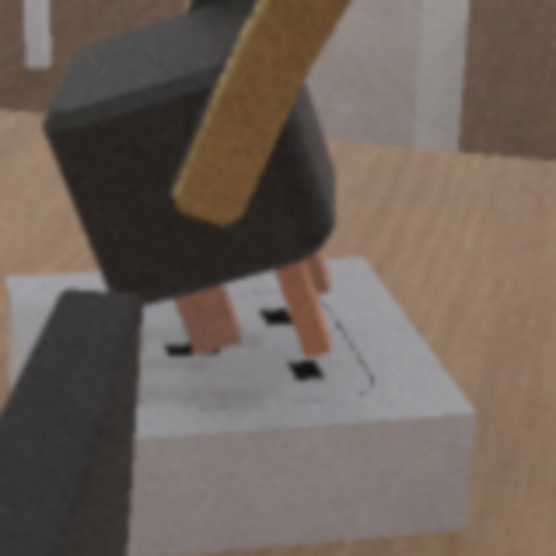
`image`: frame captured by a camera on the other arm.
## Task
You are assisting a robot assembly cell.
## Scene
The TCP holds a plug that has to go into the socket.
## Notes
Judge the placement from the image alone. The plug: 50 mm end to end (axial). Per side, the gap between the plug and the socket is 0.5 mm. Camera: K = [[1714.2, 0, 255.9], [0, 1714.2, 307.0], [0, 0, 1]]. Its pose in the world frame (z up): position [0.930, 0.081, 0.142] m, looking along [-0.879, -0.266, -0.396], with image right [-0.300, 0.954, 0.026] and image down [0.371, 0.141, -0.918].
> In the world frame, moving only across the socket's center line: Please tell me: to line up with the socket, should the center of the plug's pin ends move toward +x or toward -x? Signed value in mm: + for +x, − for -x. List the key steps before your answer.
Move to the right ≈ -4.4 mm, along [-0.29, 0.96, 0.00]
Move further from the camera ≈ 8.9 mm, along [-0.96, -0.29, 0.00]
x: -4.4 × -0.29 + 8.9 × -0.96 = -7.3 mm
=> -7.3
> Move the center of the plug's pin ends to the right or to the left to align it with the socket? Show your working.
Tip at (263,332), socket at (235,346)
Gap along the axis ≈ 6.6 mm
Pushed straight in, it lands at (262,369)
Its miss has a component of 26.7 px to the right
Scale that way ≈ 6.02 px/mm
Offset = 26.7 / 6.02 = 4.4 mm
=> left
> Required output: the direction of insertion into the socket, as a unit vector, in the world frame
[0.00, 0.00, -1.00]
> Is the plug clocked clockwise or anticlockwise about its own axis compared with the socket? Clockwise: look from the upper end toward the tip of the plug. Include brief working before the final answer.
Across its tip, its midline runs from (196,351) to (330,314)
Matched to the socket, that would run from (197,359) to (328,306)
So it's rolled about 15° clockwise
=> clockwise
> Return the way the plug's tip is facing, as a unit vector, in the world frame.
[-0.13, 0.31, -0.94]
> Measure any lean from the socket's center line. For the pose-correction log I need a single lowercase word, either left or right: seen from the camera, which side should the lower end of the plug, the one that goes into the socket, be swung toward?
left
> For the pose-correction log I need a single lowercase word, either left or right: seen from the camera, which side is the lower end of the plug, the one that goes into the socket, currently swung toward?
right
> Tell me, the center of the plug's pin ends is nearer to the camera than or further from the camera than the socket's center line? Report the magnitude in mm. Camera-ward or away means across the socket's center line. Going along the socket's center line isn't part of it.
8.9 mm nearer
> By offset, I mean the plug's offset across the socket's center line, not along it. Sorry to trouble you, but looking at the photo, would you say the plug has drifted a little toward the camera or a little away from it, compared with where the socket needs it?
toward
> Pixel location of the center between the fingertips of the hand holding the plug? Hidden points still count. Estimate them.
(192,149)
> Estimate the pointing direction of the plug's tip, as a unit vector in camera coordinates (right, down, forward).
[0.31, 0.86, 0.40]
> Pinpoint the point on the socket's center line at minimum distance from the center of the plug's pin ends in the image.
(236,310)
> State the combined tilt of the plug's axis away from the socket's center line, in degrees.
20
